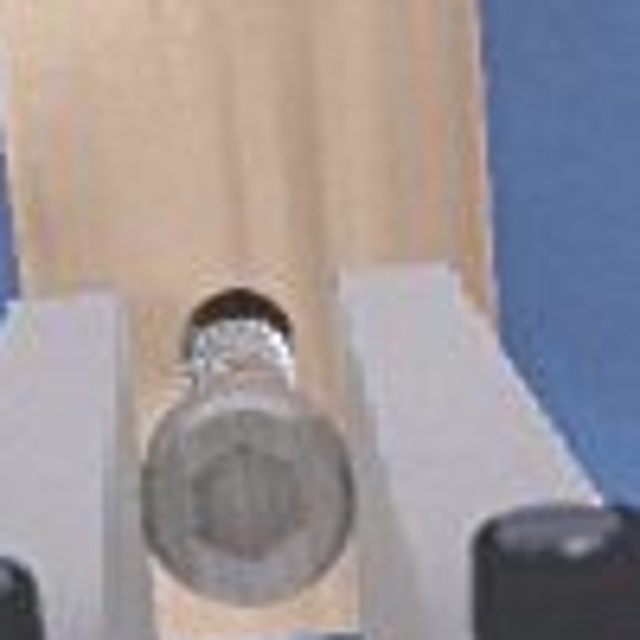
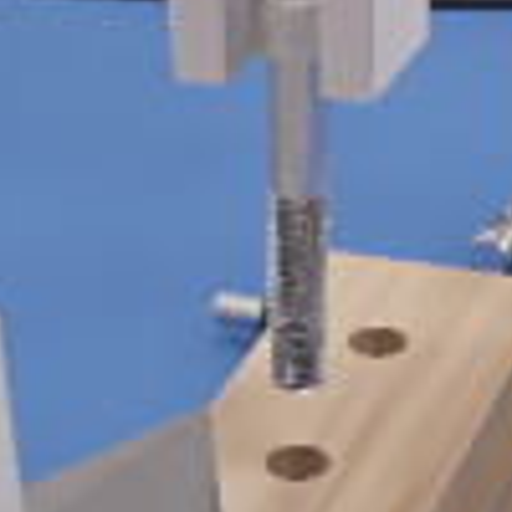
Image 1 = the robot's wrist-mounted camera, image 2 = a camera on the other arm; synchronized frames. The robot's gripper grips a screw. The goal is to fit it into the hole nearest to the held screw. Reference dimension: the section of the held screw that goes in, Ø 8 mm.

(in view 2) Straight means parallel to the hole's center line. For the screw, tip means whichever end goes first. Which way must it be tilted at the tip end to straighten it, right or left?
right
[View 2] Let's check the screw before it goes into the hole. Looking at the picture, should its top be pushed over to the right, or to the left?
Left
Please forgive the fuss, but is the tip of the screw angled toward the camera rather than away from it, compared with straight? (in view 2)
Yes
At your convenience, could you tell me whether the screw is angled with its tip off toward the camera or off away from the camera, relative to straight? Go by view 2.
Toward
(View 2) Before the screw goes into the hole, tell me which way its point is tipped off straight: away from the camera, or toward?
Toward
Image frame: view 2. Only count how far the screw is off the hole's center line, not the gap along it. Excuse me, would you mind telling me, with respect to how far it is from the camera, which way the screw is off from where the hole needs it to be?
Too far from the camera
